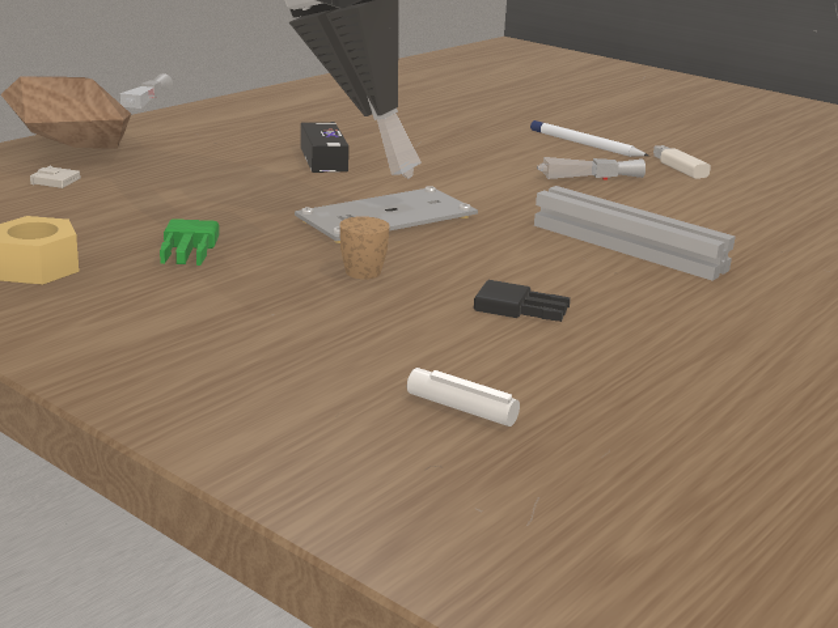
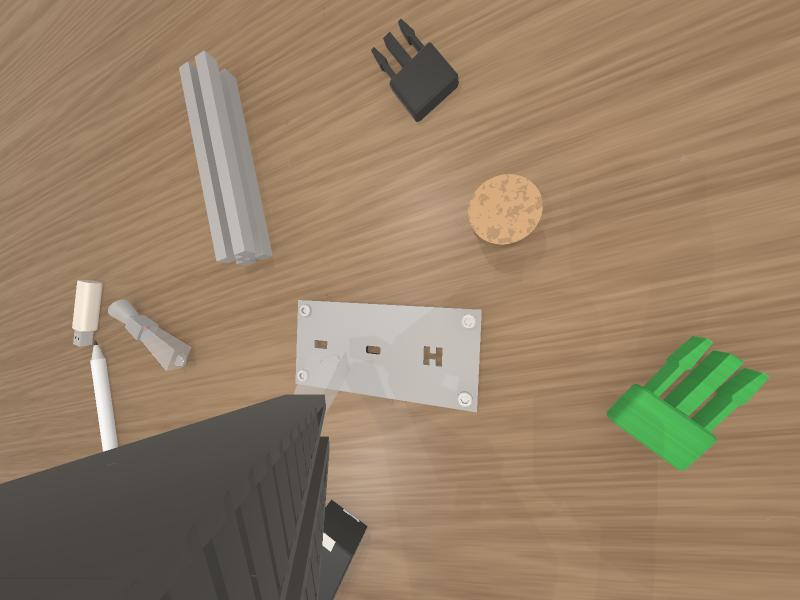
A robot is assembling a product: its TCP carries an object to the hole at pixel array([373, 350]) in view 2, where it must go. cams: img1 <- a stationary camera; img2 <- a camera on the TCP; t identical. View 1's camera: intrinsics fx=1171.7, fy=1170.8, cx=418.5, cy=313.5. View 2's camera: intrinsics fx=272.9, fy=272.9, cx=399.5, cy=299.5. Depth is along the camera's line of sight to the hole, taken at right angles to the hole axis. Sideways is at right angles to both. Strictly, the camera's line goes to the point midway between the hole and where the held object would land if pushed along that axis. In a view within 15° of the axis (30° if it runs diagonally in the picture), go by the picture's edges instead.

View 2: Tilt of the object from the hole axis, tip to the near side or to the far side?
Far side
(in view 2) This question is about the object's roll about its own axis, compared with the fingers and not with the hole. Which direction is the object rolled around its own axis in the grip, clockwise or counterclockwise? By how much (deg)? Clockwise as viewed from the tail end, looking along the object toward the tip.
Counterclockwise, 8°
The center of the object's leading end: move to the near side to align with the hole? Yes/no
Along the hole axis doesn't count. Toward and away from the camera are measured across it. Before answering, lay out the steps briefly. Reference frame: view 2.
View 2: tip at (333, 356), hole at (373, 350)
View 1: tip at (409, 177), hole at (391, 209)
Let g be the gap along the axis, d the offset away from view 2's camera, and s the offset downward in view 2
s ≈ -4.8 mm
In view 2 it looks 17.6 mm out along the axis: 0.42 g + 0.91 d + 0.04 s = 17.6
In view 1 it looks 19.2 mm out along the axis: 0.94 g + 0.29 d + 0.16 s = 19.2
Solving: g = 17.7 mm, d = 11.4 mm
Final answer: Yes
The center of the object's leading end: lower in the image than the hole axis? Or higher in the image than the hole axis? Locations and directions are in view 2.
Higher
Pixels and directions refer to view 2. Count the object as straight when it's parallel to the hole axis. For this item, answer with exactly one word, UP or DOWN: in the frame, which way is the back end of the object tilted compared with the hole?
DOWN
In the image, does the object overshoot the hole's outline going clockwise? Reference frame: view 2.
No.
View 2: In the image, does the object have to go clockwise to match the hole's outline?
Yes.
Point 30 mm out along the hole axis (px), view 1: (393, 160)
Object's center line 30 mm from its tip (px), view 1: (391, 129)
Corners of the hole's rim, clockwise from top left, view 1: (384, 209), (395, 207), (399, 209), (387, 211)
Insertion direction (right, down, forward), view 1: [-0.05, 0.91, 0.42]
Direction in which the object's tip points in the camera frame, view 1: [0.35, 0.87, 0.34]
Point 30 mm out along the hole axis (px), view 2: (344, 363)
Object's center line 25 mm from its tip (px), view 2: (317, 389)
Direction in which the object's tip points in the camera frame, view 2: [0.00, -0.29, 0.96]
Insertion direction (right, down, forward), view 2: [0.29, -0.01, 0.96]
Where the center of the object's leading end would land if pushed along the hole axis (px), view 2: (351, 349)
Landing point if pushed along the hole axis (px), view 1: (408, 206)
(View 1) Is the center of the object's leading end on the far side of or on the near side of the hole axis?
Far side
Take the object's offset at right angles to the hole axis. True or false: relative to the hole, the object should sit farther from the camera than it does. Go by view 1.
False
